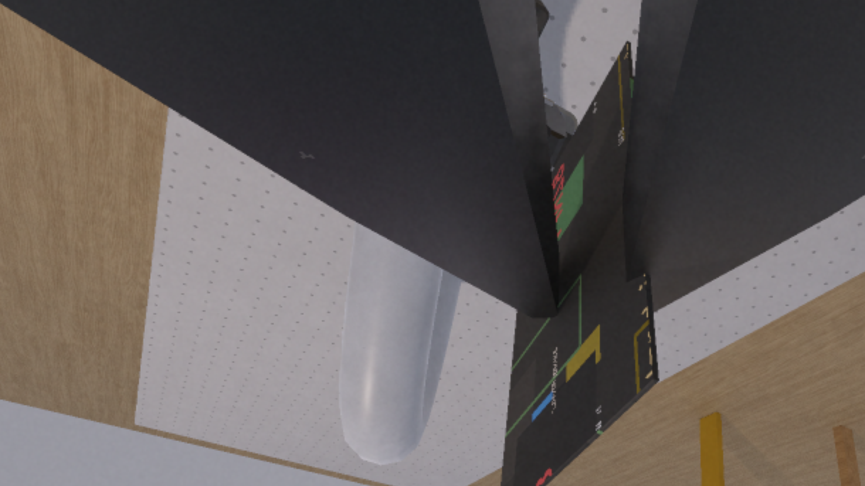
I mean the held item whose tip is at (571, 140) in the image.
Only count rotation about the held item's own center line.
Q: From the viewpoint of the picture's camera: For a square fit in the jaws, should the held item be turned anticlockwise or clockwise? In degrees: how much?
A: 28° anticlockwise

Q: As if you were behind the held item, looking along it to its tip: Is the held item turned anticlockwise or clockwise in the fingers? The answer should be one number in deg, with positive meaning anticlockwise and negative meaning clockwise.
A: -28
